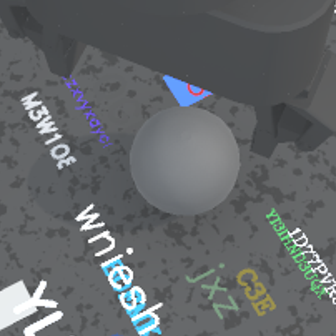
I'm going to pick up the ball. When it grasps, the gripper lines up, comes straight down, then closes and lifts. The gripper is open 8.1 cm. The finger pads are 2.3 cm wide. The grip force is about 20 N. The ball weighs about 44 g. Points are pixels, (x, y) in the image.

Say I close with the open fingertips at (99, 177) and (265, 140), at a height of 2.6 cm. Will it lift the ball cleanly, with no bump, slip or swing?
Yes.
